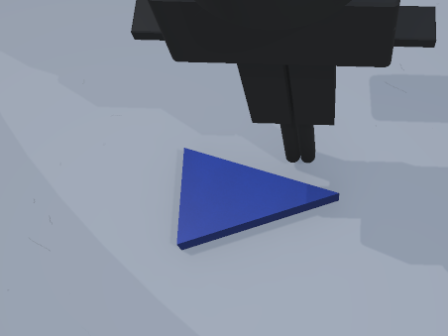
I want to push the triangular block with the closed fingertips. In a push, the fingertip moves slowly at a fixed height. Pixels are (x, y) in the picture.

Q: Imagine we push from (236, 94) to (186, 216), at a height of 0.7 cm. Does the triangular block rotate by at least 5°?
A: Yes.
